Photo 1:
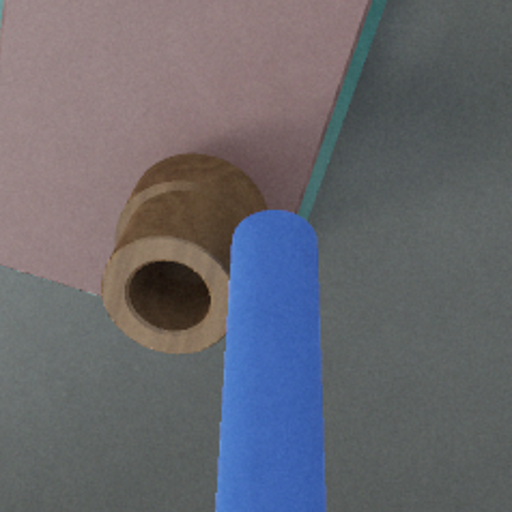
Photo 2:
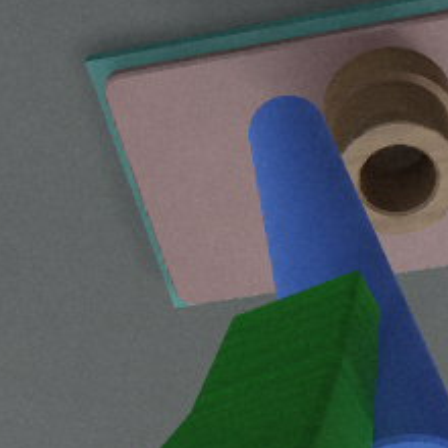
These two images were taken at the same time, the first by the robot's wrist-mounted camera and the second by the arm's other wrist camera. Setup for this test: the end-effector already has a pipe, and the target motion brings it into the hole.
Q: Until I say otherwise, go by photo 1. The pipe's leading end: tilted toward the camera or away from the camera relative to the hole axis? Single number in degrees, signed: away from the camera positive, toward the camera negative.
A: -9.1

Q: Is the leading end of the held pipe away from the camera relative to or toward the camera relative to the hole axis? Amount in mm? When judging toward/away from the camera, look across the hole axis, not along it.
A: 19.2 mm toward

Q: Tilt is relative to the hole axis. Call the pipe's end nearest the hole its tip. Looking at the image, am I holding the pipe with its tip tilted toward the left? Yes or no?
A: Yes
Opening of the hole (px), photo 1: (168,298)
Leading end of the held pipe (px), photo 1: (274,243)
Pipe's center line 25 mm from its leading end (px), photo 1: (273,346)
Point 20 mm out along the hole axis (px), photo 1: (145,360)
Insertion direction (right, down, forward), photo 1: [0.11, -0.59, 0.80]
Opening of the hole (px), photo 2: (397,180)
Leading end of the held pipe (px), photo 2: (287,133)
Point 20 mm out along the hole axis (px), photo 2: (405,236)
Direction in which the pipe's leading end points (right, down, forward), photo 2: [-0.13, -0.42, 0.90]
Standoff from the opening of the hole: 1.8 mm
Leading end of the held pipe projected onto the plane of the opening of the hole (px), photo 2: (287,129)
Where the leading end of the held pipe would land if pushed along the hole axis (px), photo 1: (276,238)

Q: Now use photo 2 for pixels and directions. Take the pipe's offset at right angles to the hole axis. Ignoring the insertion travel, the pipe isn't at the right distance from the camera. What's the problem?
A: It's too close to the camera.

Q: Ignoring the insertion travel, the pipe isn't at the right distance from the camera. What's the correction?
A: Move it farther from the camera.
